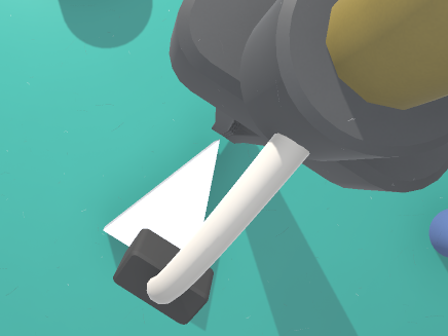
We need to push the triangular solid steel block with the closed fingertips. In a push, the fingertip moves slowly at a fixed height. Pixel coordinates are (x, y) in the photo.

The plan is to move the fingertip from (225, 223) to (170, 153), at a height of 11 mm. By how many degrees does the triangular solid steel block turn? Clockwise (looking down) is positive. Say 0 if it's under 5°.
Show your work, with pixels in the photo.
In the photo, it goes mostly up.
The center of mass is at (170, 216).
The push's line passes right of the center of mass.
Pushing up, right of the center of mass, turns it counterclockwise.
Answer: -39
